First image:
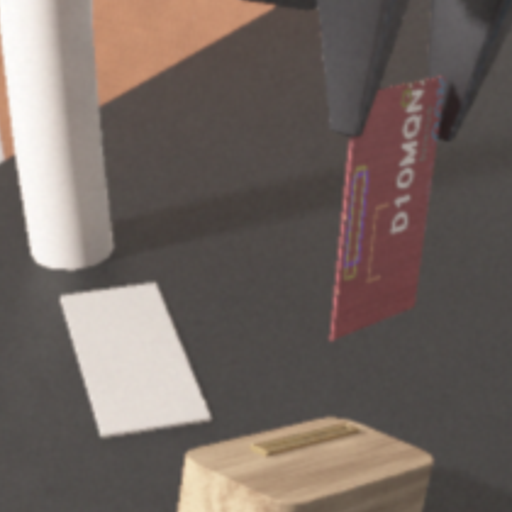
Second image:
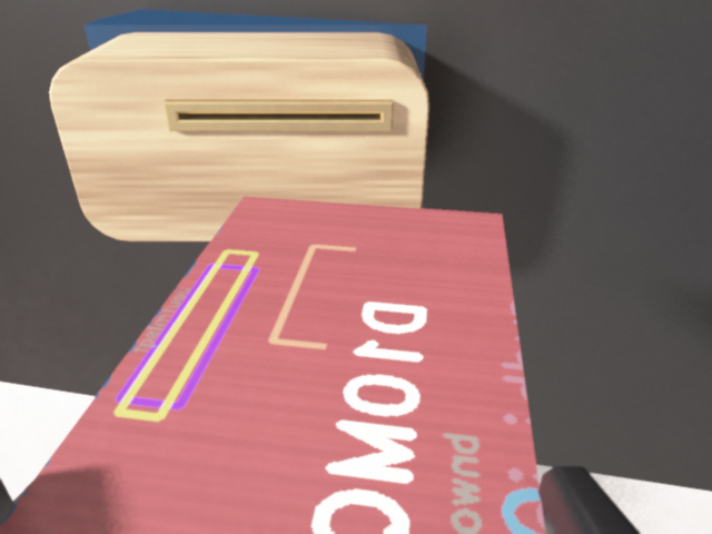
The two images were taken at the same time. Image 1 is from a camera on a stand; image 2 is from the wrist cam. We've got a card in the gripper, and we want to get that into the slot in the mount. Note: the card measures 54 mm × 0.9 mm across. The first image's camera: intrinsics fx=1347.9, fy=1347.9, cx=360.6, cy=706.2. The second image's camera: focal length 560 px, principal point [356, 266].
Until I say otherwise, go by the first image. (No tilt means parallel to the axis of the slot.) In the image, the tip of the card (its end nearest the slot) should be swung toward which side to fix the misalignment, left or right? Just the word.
left
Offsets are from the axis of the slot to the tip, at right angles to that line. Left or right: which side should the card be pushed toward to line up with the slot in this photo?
left
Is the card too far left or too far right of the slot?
right
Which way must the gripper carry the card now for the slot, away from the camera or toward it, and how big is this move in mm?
Toward the camera, 16.8 mm.
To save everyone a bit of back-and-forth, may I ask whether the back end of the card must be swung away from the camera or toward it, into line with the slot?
Away
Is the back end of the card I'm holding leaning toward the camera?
Yes.
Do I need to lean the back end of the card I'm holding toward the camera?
No.
